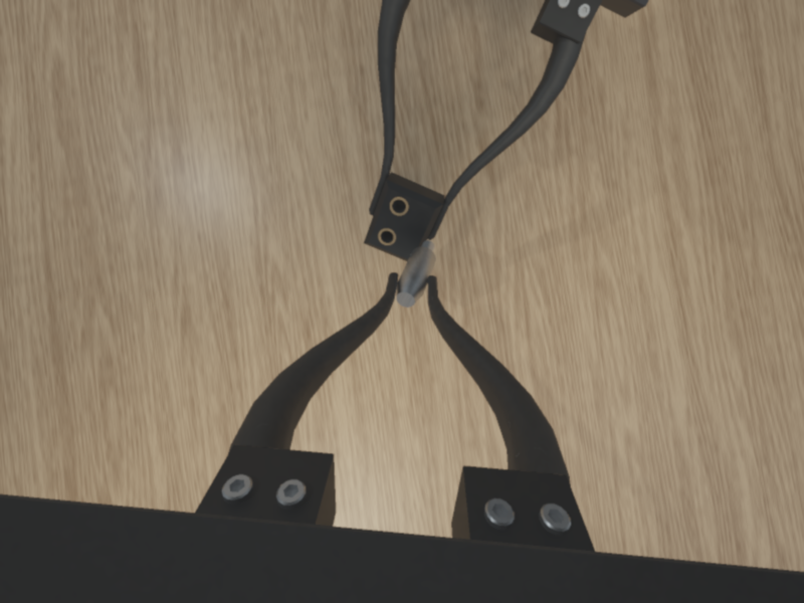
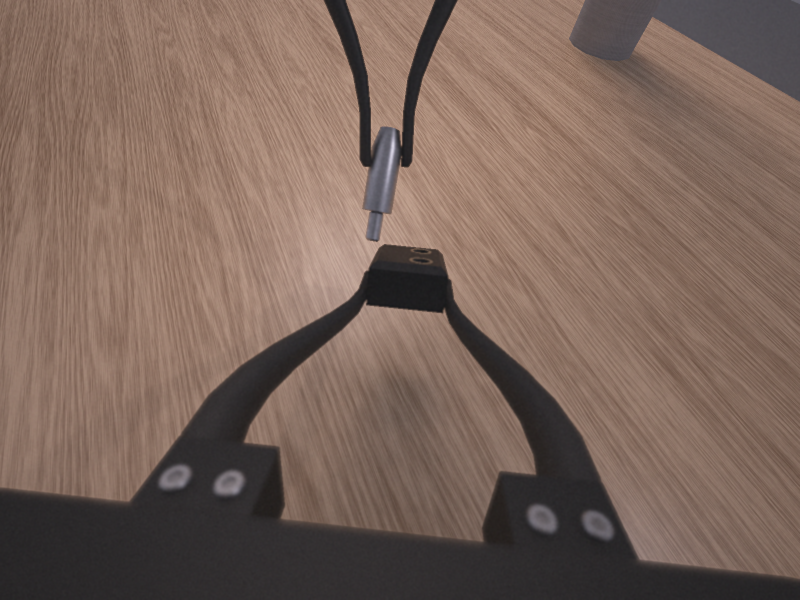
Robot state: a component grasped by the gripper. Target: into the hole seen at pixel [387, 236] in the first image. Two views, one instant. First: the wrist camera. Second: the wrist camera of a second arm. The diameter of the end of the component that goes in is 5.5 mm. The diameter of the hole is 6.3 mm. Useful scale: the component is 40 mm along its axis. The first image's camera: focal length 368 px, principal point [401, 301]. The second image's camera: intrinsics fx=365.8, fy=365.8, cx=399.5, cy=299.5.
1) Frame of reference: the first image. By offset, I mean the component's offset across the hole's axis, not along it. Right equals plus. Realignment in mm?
-19.4 mm
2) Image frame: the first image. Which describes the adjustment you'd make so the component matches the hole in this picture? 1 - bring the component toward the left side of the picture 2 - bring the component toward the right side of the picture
1
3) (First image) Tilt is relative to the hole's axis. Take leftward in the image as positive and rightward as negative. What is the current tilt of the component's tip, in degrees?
-5°
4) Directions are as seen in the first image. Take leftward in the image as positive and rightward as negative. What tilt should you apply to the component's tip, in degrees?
5°
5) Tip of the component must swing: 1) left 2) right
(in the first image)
1
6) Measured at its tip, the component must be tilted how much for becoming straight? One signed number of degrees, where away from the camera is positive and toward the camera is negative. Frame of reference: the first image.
+10°
